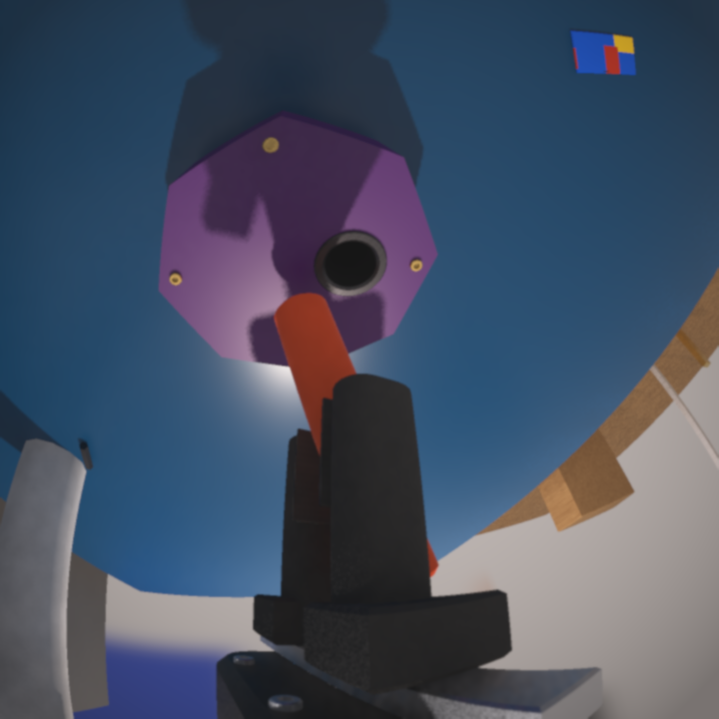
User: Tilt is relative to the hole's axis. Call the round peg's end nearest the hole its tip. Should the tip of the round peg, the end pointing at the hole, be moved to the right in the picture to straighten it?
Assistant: Yes
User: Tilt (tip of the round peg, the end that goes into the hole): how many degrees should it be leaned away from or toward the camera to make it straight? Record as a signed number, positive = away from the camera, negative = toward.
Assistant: 18.6°
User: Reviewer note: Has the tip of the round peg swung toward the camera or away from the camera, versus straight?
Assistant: The tip has swung 18.6° toward the camera.
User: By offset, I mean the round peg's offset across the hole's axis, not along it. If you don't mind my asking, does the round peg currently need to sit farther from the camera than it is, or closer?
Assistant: closer
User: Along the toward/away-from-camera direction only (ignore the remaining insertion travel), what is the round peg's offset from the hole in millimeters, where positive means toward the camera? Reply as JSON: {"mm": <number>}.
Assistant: {"mm": -5.1}
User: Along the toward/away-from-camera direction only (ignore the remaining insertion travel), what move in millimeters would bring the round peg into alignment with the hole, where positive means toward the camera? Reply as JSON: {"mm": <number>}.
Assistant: {"mm": 5.1}
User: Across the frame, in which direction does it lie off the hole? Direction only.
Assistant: left
